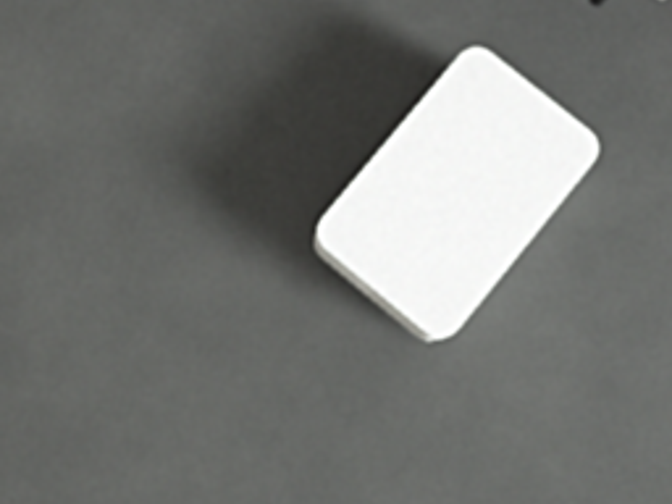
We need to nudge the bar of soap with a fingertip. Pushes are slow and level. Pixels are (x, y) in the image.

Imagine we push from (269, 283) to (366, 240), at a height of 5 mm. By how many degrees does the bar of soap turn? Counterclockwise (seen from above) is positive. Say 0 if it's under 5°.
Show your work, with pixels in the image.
In the image, it goes mostly right.
The center of mass is at (452, 196). Projected to the push's height, it's at (448, 199).
The push's line passes through the center of mass.
Pushing right, through the center of mass, slides it with almost no turn.
Answer: 0
